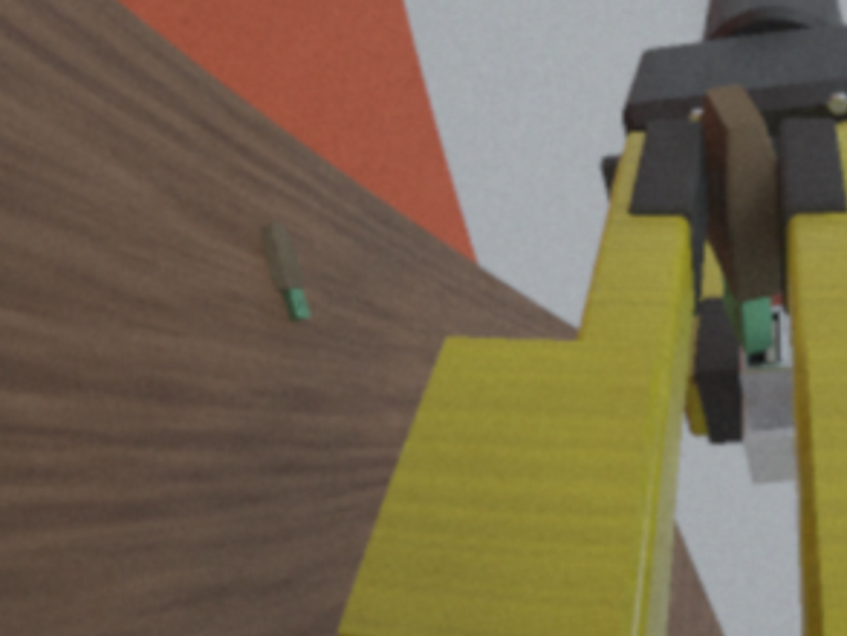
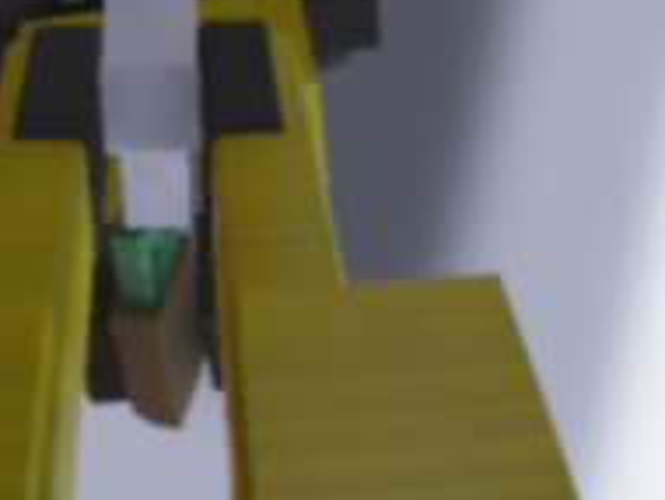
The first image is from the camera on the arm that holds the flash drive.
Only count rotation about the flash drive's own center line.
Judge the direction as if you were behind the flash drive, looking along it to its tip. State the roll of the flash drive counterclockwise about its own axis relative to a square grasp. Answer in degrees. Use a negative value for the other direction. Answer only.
17
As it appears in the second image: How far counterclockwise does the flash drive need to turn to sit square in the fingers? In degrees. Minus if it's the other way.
17
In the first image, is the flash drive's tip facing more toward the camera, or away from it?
Away
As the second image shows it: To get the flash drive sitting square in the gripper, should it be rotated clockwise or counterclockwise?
Counterclockwise
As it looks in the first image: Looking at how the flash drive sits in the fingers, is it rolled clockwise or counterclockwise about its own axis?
Counterclockwise
